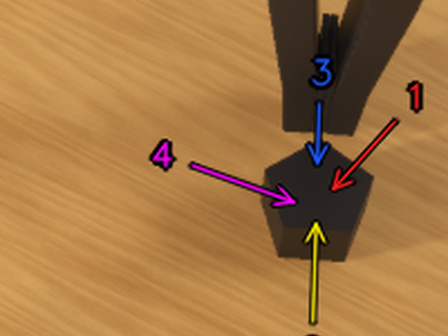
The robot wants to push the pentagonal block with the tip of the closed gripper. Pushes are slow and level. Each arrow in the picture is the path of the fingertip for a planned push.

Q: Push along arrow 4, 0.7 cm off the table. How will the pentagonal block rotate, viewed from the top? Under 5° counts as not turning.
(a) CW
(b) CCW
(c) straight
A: c

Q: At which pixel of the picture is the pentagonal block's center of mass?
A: [315, 204]
